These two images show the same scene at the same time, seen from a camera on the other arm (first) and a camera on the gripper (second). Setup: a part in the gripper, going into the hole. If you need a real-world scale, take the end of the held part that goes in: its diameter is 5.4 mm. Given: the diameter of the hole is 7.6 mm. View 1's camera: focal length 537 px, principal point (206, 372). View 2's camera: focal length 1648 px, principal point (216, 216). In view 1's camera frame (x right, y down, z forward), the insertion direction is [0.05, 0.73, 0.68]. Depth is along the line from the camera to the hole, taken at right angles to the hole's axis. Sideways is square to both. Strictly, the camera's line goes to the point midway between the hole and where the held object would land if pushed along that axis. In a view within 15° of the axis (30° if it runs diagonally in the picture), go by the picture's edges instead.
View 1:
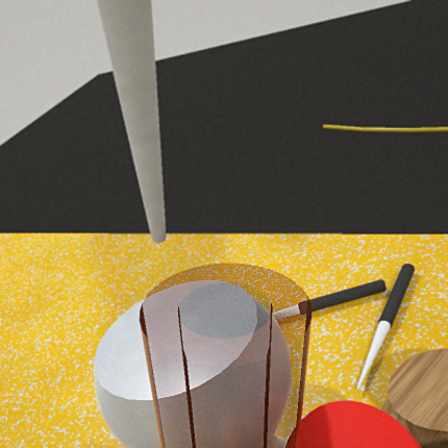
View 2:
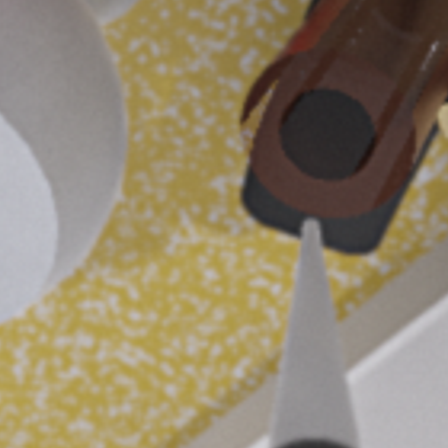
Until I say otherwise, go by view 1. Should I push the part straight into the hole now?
Not yet. Swing the part's rear end 15 deg away from the viewer, pivoting on its tip. Shift the part 4.7 mm to the right and 2.0 mm toward the viewer. Then guide it straight in.
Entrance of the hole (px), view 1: (224, 308)
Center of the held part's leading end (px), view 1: (159, 238)
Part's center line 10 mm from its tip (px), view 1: (140, 113)
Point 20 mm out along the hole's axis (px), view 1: (214, 12)
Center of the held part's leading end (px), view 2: (310, 225)
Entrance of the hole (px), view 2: (326, 135)
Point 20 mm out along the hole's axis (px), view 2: (258, 243)
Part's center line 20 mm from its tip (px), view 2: (312, 326)
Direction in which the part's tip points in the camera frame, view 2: [0.05, -0.31, 0.95]
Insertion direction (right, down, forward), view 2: [0.28, -0.40, 0.87]
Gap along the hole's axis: 5.6 mm
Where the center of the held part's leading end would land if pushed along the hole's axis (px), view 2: (327, 196)
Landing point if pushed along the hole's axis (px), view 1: (166, 299)
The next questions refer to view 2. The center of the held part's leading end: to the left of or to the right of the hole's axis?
Right
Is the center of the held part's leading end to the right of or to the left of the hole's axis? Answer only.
Right
